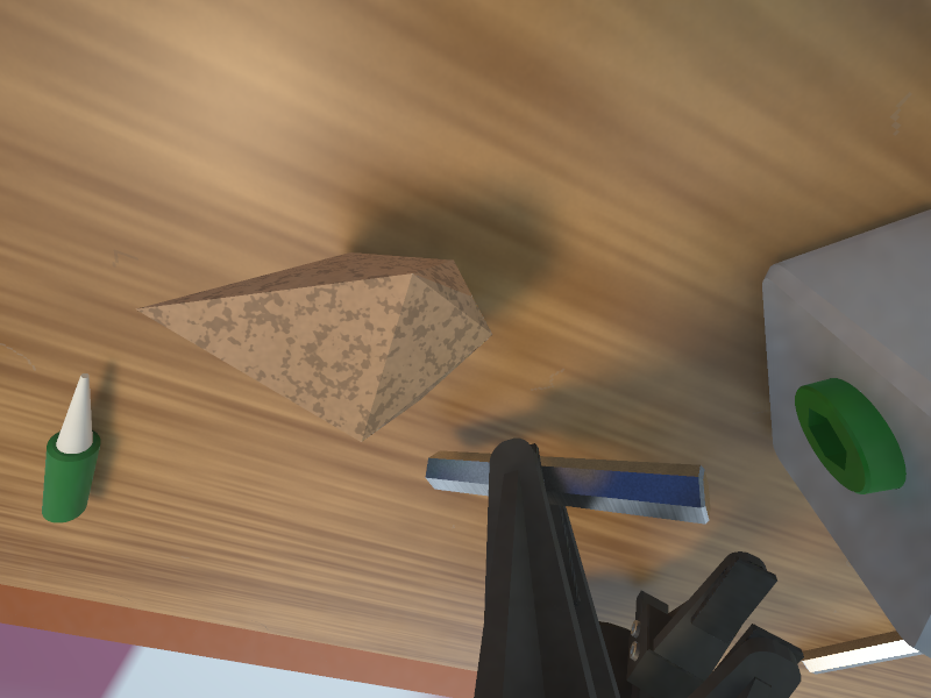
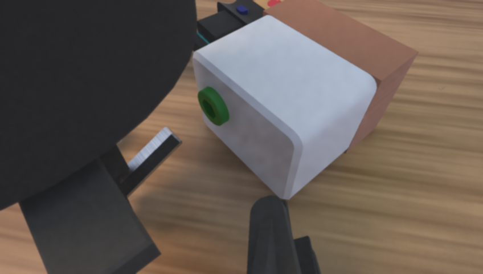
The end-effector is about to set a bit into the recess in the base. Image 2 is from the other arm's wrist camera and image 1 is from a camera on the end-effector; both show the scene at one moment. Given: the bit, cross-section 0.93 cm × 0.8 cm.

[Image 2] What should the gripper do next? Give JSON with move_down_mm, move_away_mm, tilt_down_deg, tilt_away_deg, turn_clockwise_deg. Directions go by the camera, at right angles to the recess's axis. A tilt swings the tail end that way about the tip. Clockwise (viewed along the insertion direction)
{"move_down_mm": -1.3, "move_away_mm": 4.6, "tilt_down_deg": -13, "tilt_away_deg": -15, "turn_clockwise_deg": 5}
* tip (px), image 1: (706, 494)
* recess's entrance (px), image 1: (826, 438)
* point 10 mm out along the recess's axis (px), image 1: (752, 454)
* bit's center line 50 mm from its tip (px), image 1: (464, 472)
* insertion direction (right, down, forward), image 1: [0.89, -0.33, -0.31]
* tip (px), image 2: (174, 134)
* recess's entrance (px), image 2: (208, 109)
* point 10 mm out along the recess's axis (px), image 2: (188, 121)
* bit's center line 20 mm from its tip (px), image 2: (135, 173)
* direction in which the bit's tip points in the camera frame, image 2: [0.70, -0.71, 0.08]
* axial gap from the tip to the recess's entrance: 1.8 cm
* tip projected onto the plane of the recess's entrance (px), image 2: (214, 110)
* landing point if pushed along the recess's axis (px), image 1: (837, 468)
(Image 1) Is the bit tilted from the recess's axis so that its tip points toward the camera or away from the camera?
toward
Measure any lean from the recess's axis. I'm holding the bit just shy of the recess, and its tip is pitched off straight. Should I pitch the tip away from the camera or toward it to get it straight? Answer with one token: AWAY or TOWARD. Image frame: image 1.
AWAY
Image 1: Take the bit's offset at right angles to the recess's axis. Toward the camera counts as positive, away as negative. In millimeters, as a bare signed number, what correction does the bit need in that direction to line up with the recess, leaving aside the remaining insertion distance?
2
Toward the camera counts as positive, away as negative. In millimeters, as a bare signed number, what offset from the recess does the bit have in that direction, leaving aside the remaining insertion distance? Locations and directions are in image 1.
-2
